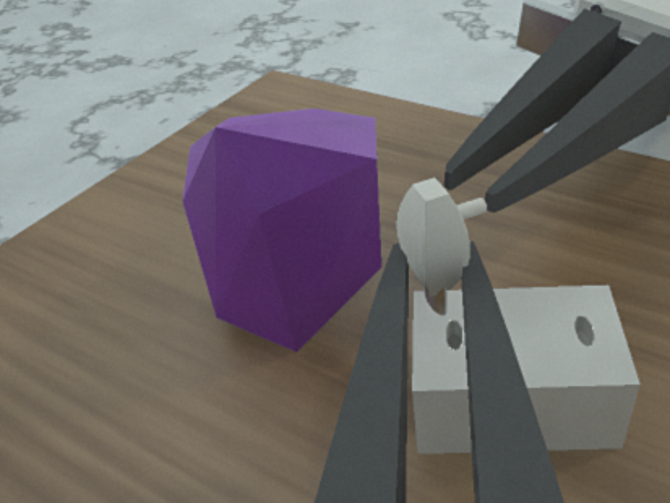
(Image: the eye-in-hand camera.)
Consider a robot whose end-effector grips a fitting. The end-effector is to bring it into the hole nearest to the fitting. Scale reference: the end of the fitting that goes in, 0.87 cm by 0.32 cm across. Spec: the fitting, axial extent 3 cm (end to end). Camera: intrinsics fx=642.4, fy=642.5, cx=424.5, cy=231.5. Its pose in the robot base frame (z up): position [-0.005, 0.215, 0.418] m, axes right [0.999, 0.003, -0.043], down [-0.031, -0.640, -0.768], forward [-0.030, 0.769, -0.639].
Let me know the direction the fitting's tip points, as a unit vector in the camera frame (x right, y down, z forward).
[0.04, 0.77, 0.64]
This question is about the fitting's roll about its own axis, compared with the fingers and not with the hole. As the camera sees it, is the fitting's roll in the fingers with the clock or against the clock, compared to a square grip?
against the clock
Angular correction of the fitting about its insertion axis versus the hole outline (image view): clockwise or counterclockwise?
clockwise
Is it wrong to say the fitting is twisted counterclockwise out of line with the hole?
No
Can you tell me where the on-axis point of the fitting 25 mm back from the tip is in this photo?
(431, 208)
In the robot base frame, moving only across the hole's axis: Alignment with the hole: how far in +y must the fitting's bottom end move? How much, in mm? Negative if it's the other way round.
9.2
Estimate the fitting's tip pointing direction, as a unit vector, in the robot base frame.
[0.00, 0.00, -1.00]
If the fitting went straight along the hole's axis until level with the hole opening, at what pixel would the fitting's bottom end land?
(438, 365)
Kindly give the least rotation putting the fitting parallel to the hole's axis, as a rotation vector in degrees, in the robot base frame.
[0, 0, 0]
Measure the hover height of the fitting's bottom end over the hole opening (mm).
20.7 mm
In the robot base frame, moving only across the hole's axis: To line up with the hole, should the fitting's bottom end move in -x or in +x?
+x
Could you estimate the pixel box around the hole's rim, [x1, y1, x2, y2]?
[445, 319, 462, 349]
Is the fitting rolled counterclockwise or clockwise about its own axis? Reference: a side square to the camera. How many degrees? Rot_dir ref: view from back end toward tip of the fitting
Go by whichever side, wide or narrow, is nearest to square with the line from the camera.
Counterclockwise, 24 deg
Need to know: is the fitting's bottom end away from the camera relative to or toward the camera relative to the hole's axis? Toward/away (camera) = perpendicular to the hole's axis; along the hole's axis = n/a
Toward
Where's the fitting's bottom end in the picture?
(435, 302)
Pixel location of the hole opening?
(454, 334)
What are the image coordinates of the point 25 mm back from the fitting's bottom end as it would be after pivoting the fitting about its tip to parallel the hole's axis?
(431, 208)
